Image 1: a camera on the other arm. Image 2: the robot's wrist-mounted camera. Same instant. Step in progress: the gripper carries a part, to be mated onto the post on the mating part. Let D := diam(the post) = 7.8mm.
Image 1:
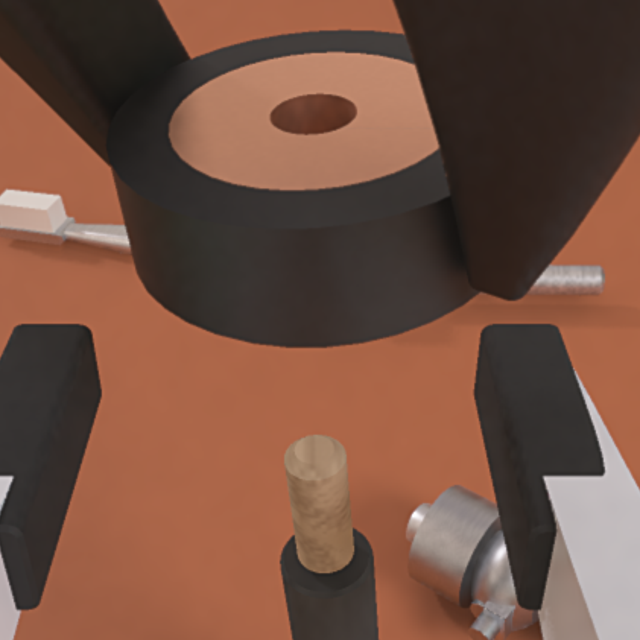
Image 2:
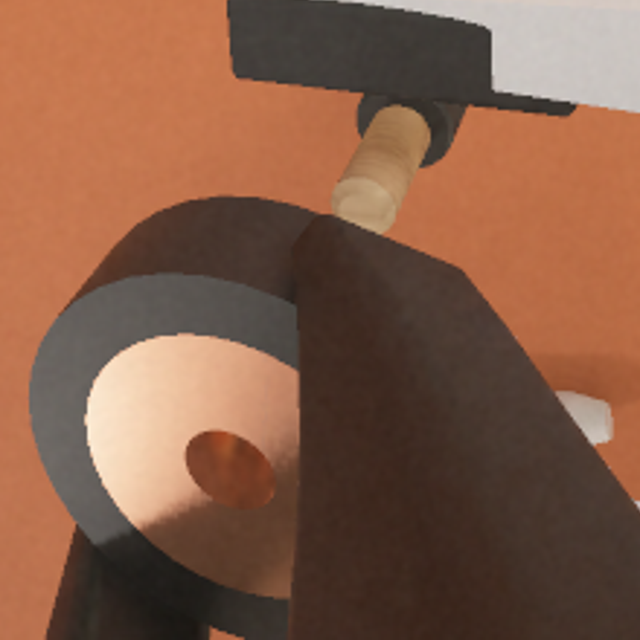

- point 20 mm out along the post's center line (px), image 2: (307, 316)
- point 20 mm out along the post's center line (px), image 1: (299, 323)
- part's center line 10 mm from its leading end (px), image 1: (315, 140)
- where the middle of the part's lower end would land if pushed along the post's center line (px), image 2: (372, 188)
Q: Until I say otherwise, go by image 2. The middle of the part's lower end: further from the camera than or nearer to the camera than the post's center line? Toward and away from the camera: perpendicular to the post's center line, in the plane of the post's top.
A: nearer
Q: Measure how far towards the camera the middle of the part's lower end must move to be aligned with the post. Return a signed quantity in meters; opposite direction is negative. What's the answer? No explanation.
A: -0.004
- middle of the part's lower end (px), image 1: (323, 230)
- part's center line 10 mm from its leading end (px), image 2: (241, 447)
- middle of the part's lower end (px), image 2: (279, 372)
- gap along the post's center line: 0.033 m
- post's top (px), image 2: (359, 213)
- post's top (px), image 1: (314, 449)
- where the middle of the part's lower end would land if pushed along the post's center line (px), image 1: (343, 458)
